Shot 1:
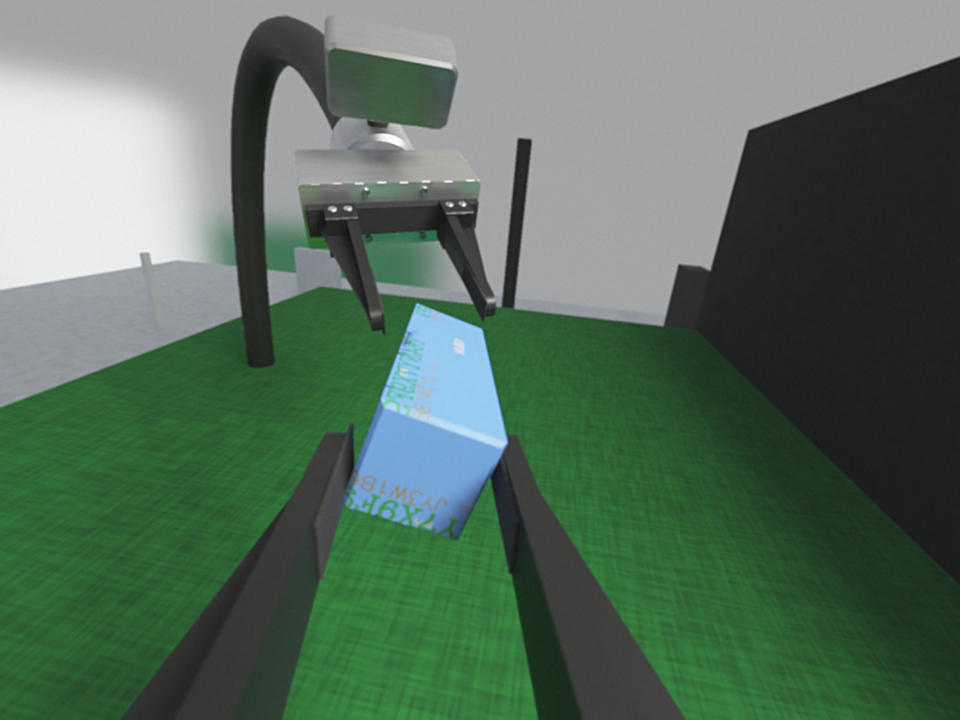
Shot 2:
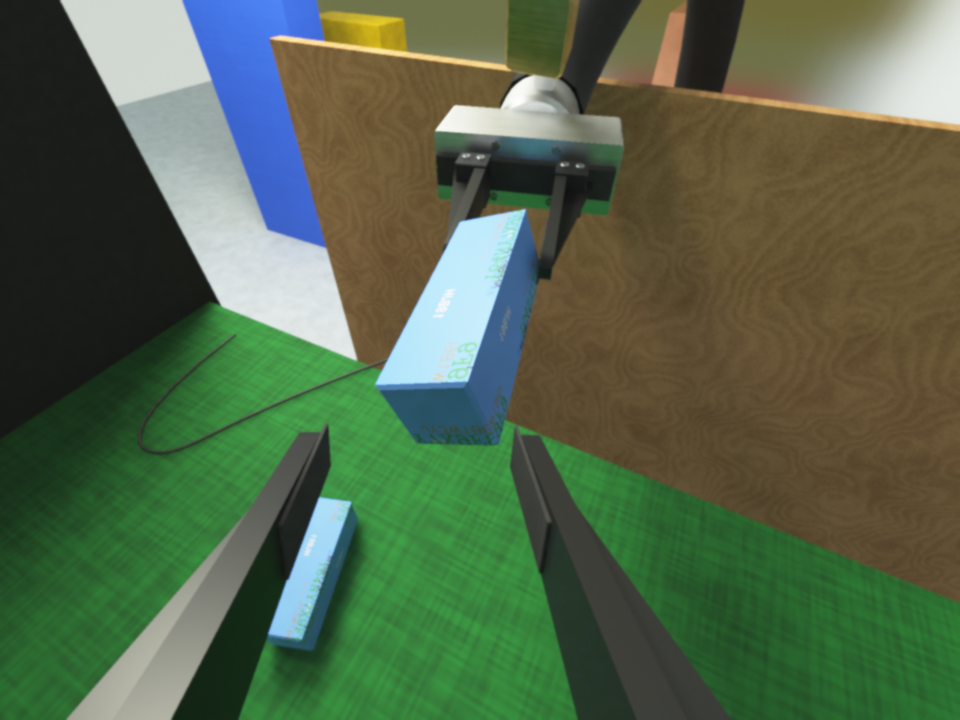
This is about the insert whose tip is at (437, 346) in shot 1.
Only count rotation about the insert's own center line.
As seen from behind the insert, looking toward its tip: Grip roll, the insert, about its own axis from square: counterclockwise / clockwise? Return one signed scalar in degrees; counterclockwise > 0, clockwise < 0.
-19.0
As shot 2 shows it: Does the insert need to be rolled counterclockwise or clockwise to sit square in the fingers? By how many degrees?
19.0 degrees clockwise
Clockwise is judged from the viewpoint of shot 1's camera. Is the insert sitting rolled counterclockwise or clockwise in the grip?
clockwise
